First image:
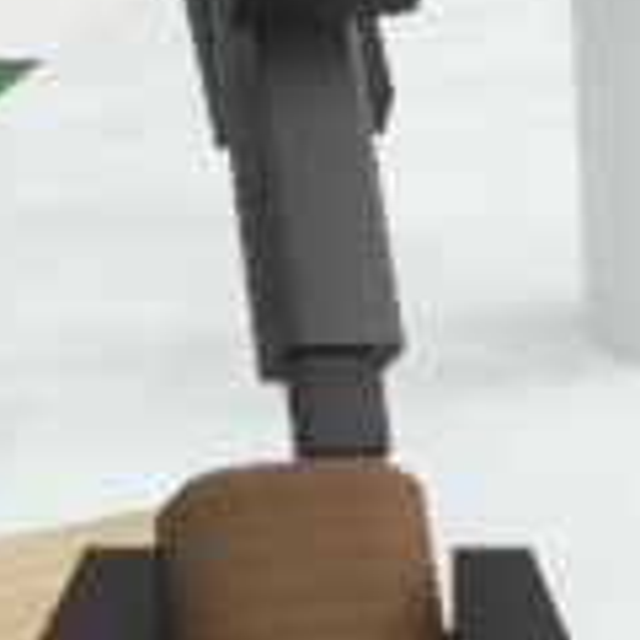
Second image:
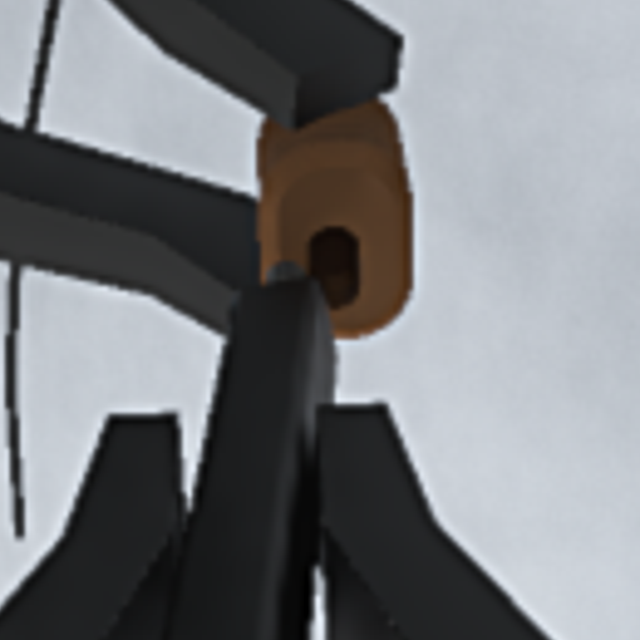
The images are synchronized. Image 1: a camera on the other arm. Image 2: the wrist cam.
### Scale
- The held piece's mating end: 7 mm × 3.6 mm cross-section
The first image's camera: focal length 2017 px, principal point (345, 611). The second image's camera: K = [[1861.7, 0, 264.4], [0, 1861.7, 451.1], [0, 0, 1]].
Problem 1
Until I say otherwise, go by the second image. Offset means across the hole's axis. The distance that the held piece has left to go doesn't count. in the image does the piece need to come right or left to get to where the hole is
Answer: right
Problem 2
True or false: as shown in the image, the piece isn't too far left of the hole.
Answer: False
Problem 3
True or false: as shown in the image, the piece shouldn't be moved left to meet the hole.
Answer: True
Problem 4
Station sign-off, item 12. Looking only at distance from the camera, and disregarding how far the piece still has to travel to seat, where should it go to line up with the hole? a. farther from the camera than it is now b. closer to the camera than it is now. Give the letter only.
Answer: b
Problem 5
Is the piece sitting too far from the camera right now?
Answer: Yes
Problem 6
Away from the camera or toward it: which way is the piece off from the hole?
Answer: away
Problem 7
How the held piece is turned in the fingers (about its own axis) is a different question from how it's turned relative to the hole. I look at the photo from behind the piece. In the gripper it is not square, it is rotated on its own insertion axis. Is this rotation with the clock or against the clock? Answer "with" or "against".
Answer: against
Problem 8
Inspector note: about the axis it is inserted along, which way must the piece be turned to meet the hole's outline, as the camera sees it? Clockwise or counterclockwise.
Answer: clockwise
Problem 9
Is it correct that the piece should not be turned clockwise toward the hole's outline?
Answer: No
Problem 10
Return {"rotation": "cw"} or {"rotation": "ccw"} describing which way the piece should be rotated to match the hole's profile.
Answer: {"rotation": "cw"}
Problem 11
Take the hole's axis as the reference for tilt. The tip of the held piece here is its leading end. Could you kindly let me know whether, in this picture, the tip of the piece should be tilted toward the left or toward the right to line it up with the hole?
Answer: The tip should be tilted toward the left.
